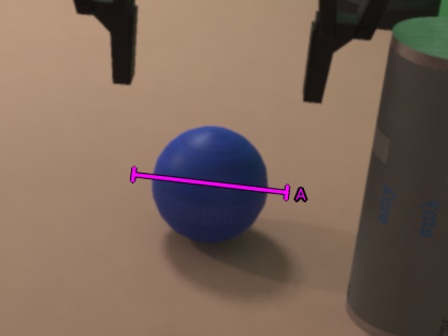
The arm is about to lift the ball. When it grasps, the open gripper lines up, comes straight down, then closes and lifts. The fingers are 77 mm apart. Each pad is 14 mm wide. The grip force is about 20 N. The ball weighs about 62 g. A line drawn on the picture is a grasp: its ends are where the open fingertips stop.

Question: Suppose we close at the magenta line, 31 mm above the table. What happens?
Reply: It's held firmly, and lifts cleanly.
